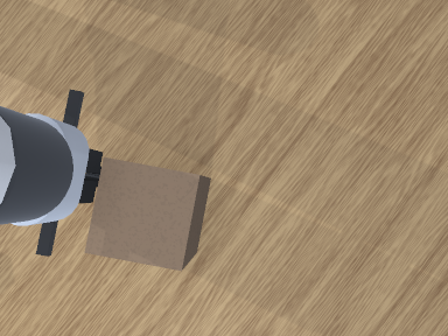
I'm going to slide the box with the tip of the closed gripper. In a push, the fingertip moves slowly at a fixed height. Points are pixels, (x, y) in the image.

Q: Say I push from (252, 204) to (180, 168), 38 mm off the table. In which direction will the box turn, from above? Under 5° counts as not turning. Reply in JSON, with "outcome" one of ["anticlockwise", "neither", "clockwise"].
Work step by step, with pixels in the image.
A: In the image, it goes mostly left.
The center of mass is at (156, 210).
The push's line passes above the center of mass.
Pushing left, above the center of mass, turns it counterclockwise.
Answer: {"outcome": "anticlockwise"}
